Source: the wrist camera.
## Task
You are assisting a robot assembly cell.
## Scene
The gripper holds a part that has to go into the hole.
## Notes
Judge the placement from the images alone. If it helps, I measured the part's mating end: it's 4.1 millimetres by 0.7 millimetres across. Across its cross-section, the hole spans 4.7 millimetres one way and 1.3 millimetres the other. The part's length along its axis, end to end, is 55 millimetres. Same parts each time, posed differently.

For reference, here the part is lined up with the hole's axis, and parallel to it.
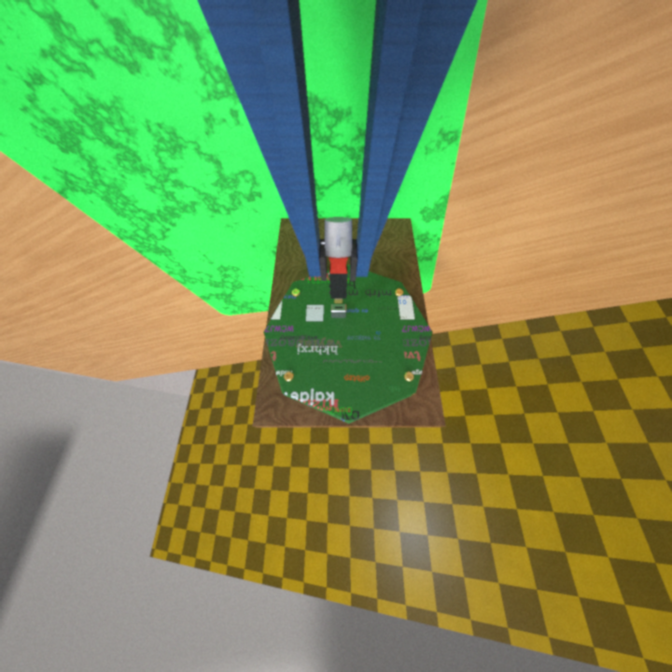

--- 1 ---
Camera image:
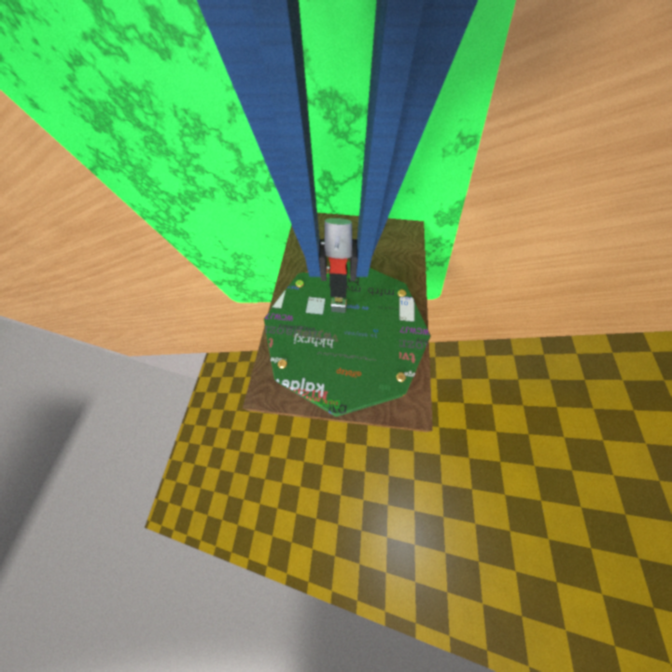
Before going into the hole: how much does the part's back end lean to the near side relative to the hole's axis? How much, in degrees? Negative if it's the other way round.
2
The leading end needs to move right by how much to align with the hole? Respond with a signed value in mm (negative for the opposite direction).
0.1
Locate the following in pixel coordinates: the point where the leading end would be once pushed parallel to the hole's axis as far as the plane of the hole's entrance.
(338,305)
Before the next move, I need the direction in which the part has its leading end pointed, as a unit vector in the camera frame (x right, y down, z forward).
[0.00, 0.39, 0.92]

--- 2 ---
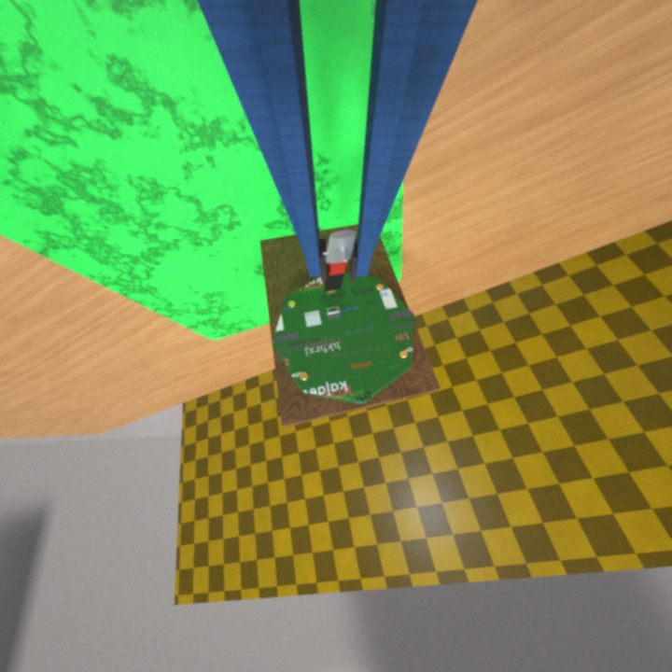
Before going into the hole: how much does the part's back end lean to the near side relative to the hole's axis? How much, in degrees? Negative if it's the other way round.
14
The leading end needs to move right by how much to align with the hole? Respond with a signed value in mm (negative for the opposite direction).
0.5
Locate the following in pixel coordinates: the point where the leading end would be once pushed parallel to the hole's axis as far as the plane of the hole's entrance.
(332,315)
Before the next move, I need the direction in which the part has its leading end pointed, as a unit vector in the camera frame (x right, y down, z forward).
[-0.10, 0.21, 0.97]

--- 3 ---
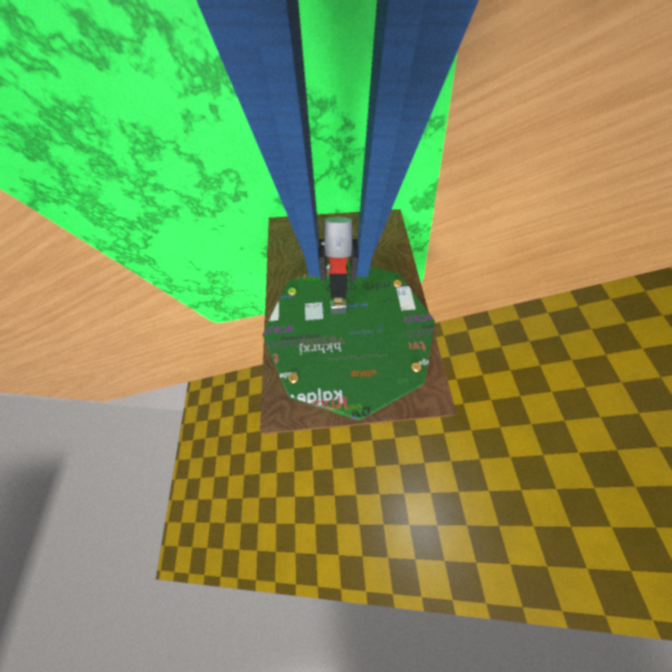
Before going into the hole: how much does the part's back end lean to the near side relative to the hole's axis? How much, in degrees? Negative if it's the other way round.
1
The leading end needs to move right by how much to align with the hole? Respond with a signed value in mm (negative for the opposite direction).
-0.1
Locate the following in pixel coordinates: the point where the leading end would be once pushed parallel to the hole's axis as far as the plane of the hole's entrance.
(338,303)
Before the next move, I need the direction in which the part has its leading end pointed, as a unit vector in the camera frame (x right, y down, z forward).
[0.00, 0.41, 0.91]

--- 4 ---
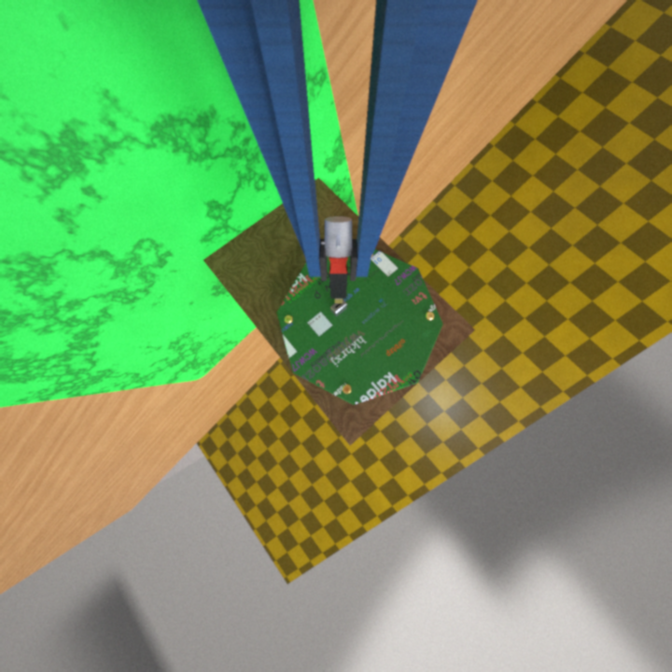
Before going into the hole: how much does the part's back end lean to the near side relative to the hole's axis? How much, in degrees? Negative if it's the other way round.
-11
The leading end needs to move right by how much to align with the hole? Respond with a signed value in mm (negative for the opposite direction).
-0.2
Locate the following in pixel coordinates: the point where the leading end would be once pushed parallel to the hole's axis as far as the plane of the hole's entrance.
(338,305)
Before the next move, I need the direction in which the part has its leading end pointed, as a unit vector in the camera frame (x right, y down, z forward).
[0.00, 0.42, 0.91]

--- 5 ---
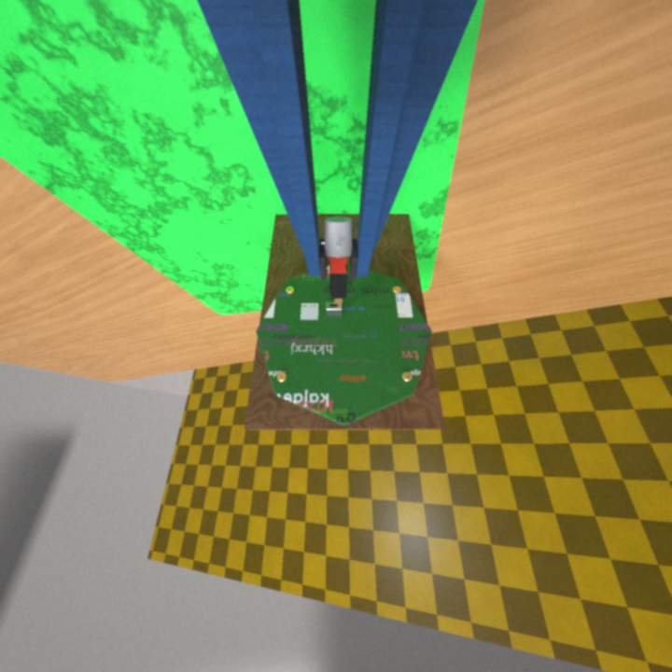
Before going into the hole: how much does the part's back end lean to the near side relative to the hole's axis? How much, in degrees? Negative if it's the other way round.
0
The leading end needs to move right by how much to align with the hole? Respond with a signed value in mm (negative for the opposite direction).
-2.5
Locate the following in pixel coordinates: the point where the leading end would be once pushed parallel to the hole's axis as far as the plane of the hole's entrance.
(338,302)
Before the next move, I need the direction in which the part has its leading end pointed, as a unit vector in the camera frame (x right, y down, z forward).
[0.00, 0.42, 0.91]

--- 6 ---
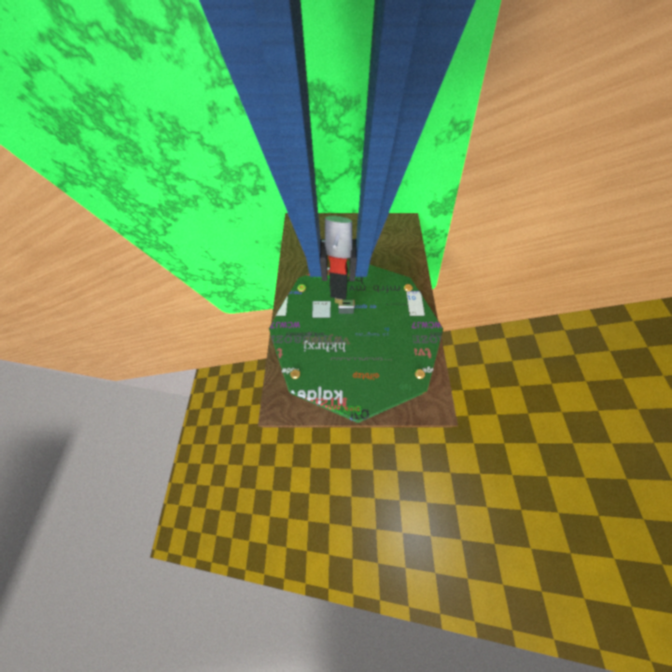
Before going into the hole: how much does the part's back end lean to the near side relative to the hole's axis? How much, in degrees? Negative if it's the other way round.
0
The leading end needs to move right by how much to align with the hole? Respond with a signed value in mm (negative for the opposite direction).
4.2
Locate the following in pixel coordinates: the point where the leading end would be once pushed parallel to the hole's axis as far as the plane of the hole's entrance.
(338,303)
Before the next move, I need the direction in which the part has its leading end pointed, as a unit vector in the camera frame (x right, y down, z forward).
[0.00, 0.42, 0.91]

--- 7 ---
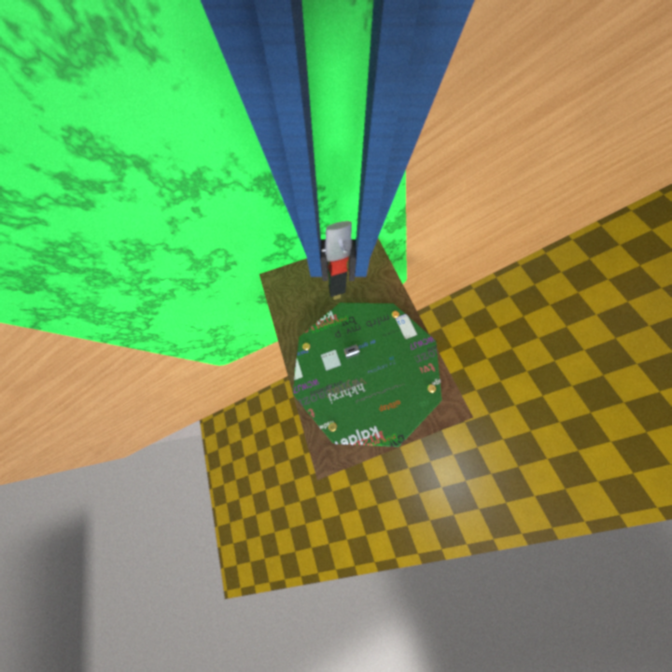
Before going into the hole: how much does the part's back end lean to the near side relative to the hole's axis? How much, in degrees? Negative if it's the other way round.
2
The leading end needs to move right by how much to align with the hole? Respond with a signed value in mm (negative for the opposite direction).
5.6
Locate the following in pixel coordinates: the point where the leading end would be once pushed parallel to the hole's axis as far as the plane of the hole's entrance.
(339,317)
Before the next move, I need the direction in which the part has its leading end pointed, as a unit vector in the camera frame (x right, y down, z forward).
[-0.02, 0.33, 0.94]
